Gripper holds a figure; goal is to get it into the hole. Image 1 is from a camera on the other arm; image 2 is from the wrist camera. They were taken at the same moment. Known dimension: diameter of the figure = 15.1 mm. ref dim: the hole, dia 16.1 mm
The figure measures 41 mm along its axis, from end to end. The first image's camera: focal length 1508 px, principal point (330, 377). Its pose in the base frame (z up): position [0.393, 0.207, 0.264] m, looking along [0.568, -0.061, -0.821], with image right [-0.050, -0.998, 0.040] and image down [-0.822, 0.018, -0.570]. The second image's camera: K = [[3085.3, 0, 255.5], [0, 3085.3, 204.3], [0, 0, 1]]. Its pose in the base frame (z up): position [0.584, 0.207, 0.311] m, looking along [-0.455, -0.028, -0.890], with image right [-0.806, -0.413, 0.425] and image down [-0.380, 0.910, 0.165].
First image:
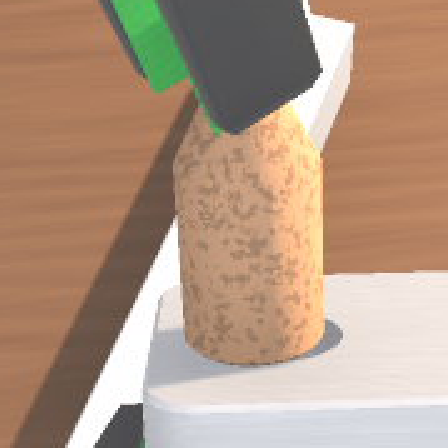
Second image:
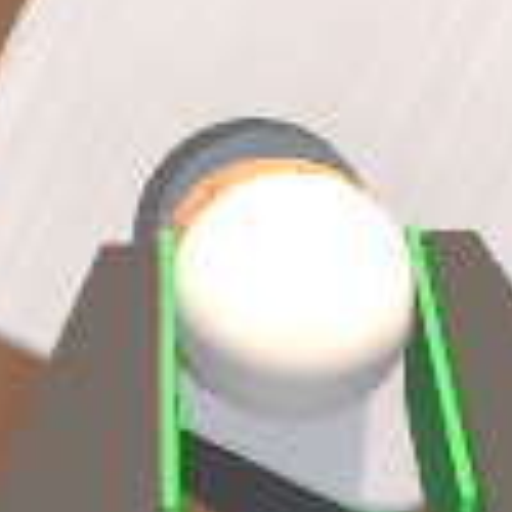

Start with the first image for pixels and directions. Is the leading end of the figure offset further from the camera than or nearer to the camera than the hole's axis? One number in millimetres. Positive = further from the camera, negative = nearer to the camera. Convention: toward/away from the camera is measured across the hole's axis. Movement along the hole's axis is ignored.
-2

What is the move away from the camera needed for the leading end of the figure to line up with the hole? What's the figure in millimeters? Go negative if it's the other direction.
+2

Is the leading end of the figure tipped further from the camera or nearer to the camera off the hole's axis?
further

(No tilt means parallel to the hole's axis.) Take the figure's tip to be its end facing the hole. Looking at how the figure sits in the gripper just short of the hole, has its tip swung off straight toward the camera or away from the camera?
Its tip has swung 8° away from the camera.

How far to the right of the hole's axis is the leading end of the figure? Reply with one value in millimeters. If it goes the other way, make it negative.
-2

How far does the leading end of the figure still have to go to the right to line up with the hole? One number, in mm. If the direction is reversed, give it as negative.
+2
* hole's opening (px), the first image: (269, 335)
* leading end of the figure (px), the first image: (254, 333)
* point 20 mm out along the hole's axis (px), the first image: (262, 157)
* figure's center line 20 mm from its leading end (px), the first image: (247, 161)
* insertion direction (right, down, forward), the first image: [0.02, 0.92, 0.39]
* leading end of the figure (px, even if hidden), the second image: (268, 274)
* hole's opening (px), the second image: (253, 239)
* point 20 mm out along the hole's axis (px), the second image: (224, 229)
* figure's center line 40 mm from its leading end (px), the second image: (297, 302)
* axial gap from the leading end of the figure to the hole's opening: 1 mm
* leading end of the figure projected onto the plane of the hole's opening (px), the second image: (269, 274)
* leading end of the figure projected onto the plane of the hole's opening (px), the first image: (254, 342)
